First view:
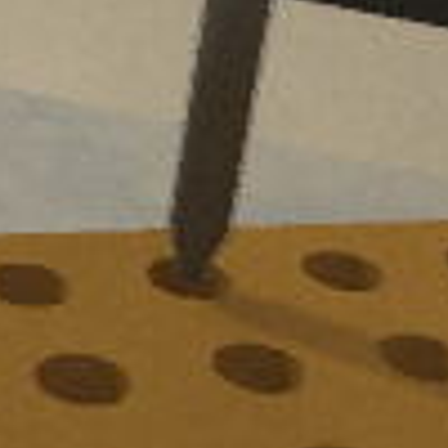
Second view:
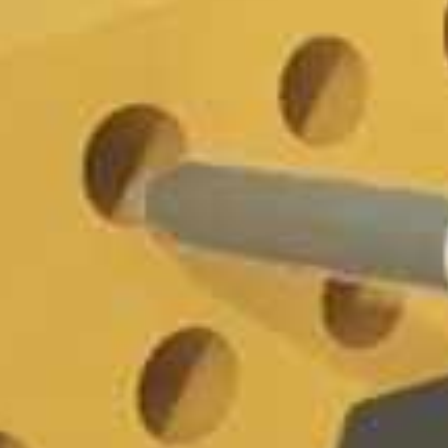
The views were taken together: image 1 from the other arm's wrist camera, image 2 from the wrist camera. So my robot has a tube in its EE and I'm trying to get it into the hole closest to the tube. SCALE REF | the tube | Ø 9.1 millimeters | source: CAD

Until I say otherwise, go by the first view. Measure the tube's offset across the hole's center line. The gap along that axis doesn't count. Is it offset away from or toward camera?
Toward
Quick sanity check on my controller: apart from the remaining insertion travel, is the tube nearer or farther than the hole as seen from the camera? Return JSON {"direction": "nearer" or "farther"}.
{"direction": "nearer"}
